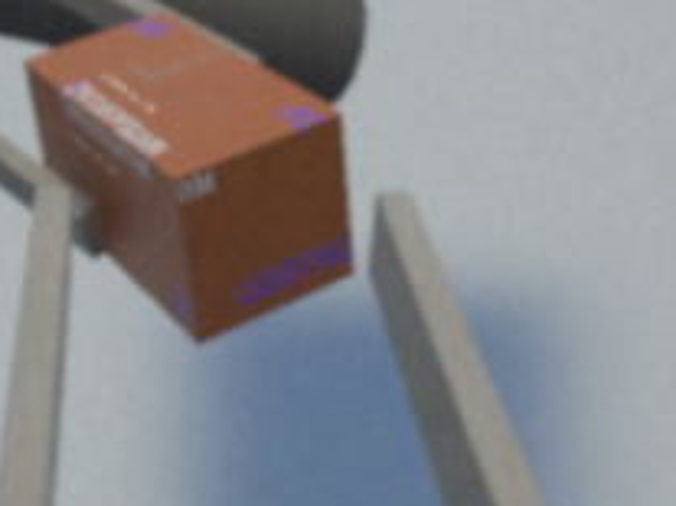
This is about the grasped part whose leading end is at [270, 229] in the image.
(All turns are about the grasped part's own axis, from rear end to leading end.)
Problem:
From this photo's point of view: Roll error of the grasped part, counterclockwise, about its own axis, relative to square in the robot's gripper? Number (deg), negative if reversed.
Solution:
-16
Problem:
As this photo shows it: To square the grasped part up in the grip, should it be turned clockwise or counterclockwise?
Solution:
counterclockwise
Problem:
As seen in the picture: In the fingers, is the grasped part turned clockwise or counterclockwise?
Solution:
clockwise
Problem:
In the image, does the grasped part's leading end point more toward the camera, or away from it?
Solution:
toward
